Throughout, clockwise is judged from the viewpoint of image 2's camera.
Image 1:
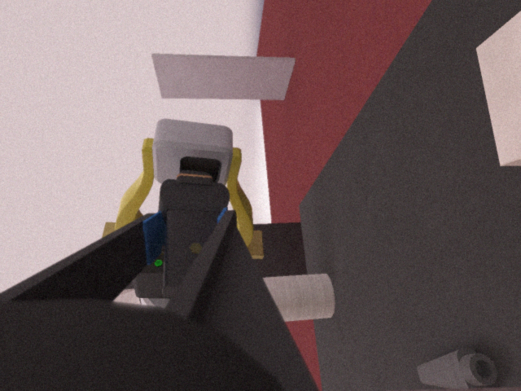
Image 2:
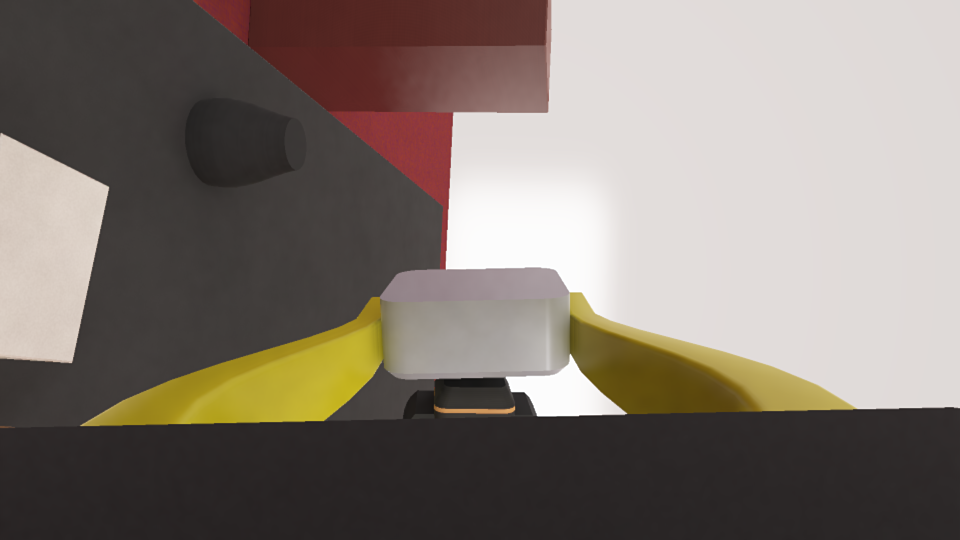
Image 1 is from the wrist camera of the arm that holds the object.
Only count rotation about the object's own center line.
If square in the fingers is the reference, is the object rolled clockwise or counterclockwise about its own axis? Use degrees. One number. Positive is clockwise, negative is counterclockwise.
-19
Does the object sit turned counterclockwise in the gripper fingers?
yes
